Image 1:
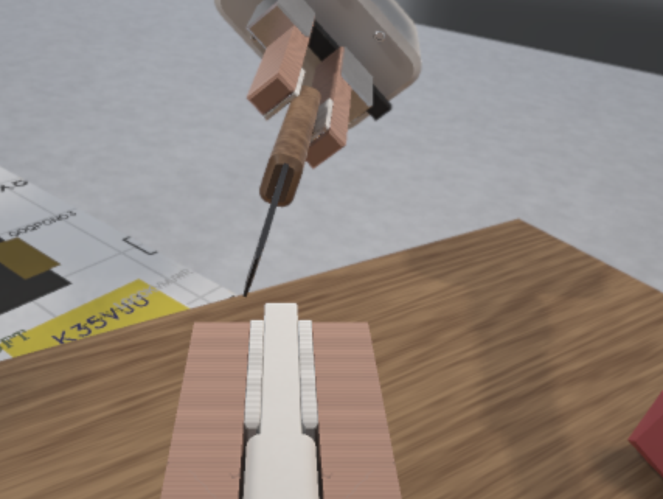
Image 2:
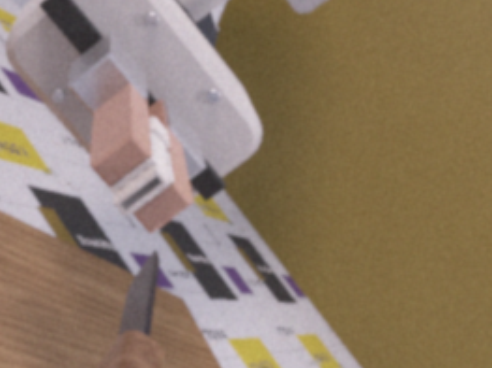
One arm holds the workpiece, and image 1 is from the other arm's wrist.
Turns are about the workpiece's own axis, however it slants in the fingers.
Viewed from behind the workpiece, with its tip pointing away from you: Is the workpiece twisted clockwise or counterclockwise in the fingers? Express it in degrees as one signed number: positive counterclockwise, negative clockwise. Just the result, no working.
-31
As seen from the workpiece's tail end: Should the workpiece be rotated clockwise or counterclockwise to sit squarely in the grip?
Counterclockwise
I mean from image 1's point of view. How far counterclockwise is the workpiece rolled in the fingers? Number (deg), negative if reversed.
31
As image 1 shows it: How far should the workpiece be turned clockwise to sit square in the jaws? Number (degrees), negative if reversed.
31
